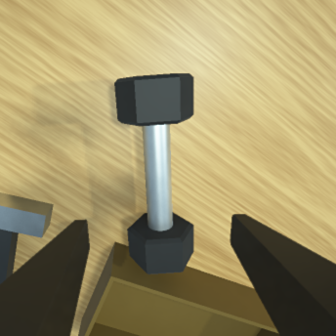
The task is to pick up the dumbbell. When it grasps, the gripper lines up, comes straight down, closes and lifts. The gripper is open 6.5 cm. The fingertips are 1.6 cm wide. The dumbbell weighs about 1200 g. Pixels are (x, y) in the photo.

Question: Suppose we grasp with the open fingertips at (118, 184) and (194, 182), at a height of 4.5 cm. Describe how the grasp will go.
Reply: The fingers miss it, and close on air.
